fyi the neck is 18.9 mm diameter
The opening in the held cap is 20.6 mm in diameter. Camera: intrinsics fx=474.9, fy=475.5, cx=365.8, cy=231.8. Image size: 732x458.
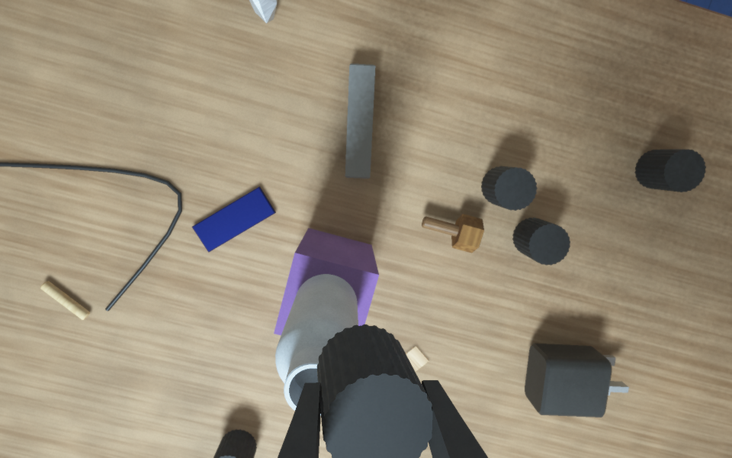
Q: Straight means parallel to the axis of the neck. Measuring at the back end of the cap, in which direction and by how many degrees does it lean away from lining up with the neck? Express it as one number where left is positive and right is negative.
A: -6°
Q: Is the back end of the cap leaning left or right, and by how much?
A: Right, 6°
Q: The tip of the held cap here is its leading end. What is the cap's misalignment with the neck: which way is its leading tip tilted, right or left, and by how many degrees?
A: Left, 6 degrees
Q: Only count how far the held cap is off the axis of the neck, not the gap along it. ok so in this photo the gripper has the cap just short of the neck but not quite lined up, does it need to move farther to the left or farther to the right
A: farther to the left
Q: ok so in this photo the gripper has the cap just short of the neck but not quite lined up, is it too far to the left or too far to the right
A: too far to the right
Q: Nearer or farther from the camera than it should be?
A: nearer
